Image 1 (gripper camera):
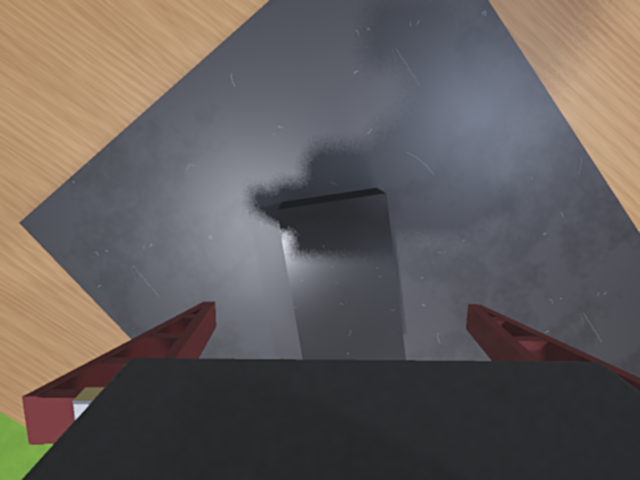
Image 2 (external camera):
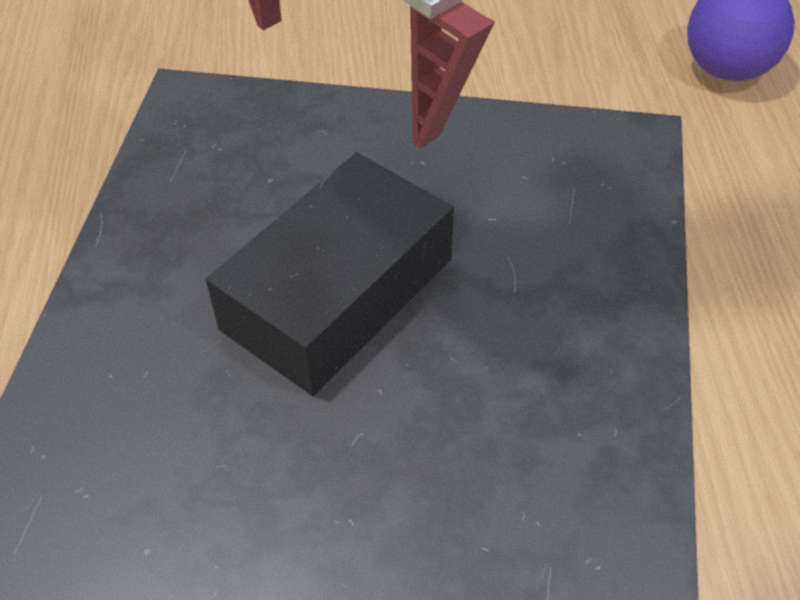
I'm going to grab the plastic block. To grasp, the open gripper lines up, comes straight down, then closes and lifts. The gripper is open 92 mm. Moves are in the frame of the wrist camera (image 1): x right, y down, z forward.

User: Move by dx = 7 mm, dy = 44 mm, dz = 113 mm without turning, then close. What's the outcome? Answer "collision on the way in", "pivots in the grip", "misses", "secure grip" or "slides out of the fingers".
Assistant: secure grip
